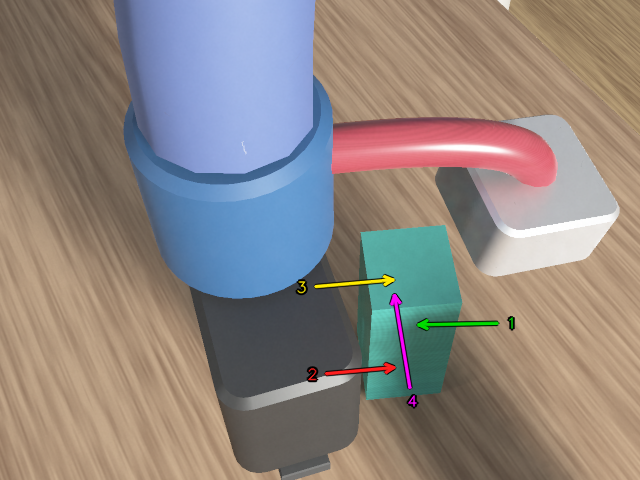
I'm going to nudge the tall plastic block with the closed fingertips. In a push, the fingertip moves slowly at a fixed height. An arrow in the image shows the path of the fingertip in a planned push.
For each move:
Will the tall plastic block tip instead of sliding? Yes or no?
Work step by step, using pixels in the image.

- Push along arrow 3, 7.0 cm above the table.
Center of mass: (403, 318)
Path: (315, 286) to (392, 279)
The push is 7.0 cm up, and the edge of the base is 1.6 cm past the center of mass.
Tipping takes table friction over about 0.2, and most tables have more.
Answer: Yes
